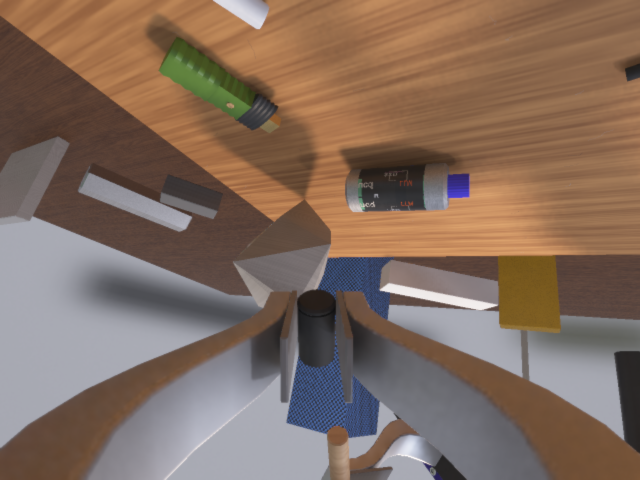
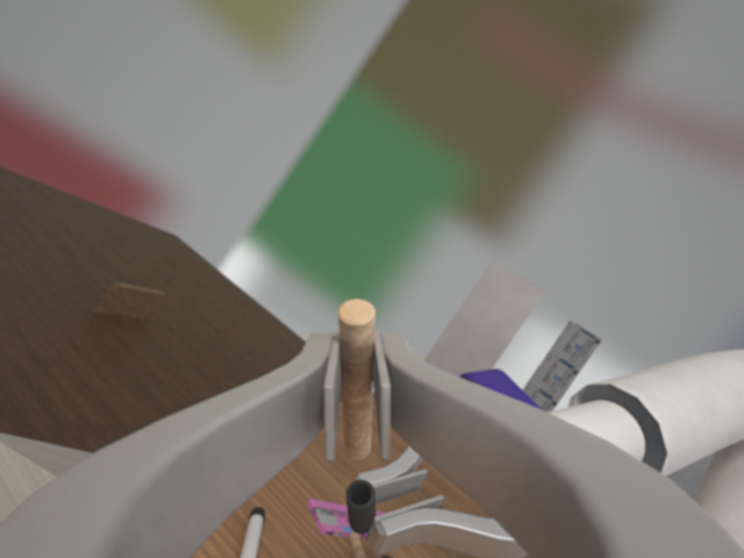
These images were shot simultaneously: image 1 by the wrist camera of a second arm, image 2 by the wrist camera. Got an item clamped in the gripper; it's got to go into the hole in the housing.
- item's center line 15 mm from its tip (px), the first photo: (338, 456)
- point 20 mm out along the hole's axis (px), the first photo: (316, 392)
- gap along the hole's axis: 50.2 mm
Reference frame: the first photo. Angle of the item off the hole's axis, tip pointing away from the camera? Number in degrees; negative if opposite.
+0.3
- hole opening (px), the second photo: (360, 493)
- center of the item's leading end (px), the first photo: (337, 434)
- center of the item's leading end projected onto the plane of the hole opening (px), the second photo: (362, 517)
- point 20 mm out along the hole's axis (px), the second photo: (358, 468)
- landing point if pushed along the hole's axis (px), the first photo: (341, 346)
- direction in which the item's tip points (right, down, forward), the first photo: [-0.07, -0.90, -0.43]
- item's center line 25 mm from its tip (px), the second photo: (357, 405)
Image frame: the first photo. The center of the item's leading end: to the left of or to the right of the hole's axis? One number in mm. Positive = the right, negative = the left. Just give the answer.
+8.9
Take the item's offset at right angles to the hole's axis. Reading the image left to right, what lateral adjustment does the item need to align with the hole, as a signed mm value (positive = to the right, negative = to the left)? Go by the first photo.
-8.9 mm
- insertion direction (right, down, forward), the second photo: [0.03, 0.82, 0.57]
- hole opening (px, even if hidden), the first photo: (316, 353)
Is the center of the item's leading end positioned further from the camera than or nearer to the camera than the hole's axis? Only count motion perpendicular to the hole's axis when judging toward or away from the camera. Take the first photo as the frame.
further
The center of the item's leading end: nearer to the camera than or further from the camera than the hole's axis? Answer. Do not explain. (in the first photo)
further
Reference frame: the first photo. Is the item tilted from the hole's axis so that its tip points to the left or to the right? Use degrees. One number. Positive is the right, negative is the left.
-3.8
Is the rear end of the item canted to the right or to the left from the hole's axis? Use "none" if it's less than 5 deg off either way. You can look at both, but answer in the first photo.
none
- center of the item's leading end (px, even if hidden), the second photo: (357, 447)
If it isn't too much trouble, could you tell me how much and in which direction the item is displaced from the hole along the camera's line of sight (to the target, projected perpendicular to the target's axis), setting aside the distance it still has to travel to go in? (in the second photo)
9.7 mm toward the camera
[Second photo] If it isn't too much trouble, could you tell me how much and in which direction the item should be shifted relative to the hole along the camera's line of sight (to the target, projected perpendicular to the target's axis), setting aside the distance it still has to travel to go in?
9.7 mm away from the camera
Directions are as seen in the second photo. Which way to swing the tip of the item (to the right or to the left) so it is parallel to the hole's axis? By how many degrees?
1.8 deg right
